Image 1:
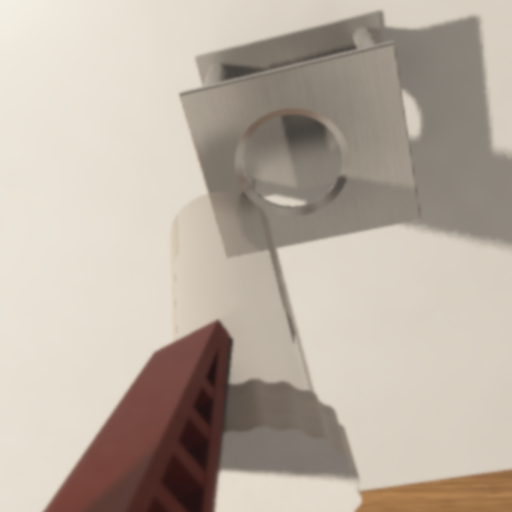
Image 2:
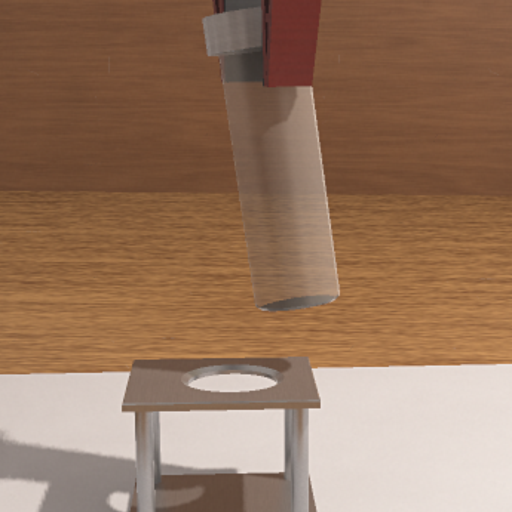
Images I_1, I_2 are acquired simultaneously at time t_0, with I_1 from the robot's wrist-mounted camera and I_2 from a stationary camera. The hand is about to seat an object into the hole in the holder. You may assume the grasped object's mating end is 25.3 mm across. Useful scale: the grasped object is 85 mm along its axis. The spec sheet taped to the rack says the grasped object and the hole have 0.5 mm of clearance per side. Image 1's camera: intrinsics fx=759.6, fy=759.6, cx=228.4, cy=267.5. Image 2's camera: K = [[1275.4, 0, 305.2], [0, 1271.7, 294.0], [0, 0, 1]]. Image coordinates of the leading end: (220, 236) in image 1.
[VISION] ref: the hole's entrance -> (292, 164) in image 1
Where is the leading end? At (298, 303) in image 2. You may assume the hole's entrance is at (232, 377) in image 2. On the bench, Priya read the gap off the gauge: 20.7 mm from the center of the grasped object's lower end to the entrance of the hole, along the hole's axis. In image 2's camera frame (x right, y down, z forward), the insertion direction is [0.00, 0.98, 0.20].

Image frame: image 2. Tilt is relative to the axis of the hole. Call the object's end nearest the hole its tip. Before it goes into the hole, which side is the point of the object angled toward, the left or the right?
It's angled toward the right.
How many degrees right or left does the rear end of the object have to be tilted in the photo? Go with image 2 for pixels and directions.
7.7° right.
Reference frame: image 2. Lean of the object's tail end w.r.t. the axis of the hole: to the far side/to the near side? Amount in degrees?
3.3° to the far side
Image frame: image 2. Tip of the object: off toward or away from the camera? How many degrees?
Toward, 3.3°
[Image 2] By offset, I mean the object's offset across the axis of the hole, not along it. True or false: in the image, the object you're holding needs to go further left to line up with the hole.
True
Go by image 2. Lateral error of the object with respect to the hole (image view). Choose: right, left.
Right
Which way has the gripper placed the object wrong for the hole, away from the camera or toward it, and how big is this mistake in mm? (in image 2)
Away from the camera, 7.4 mm.
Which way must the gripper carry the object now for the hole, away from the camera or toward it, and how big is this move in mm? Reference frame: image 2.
Toward the camera, 7.4 mm.
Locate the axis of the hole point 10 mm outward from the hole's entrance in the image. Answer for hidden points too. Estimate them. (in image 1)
(292, 178)
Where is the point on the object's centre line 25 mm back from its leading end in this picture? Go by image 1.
(227, 290)
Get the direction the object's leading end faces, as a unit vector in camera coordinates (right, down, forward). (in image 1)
[-0.08, -0.51, 0.86]
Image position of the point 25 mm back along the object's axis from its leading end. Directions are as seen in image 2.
(286, 219)
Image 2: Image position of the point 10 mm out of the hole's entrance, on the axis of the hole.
(232, 344)
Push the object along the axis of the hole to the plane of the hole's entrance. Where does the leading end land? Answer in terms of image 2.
(298, 370)
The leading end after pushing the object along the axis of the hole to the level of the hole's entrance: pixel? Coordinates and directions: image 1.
(226, 202)
